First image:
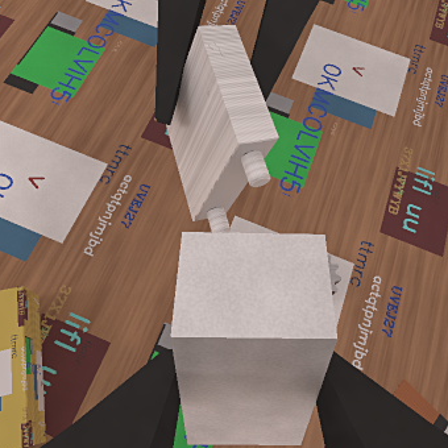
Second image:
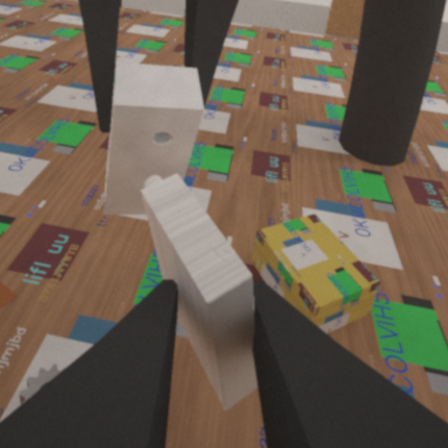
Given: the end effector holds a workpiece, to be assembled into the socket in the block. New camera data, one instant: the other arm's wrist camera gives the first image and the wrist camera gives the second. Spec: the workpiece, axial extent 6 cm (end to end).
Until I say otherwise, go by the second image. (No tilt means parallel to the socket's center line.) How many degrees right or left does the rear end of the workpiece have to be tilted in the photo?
21° left.

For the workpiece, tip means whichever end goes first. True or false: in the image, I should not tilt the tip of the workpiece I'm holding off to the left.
True

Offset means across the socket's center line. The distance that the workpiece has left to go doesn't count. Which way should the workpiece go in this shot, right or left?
It should go left.

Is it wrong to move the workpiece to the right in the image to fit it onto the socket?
Yes

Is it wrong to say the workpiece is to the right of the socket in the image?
No

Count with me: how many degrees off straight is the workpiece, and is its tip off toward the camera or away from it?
14 degrees, away from the camera.

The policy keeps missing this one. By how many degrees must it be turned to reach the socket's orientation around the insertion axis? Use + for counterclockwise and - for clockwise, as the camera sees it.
-14°

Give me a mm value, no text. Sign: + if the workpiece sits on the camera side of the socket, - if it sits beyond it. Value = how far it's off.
8.0

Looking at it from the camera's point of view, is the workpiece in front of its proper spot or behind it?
front

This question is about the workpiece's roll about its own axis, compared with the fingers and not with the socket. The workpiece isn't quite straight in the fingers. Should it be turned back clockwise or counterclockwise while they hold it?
It should be turned back clockwise, 8 degrees.

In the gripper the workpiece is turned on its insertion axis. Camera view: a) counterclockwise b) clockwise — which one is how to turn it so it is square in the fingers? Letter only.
b

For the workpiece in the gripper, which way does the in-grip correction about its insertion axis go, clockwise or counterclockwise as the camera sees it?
clockwise
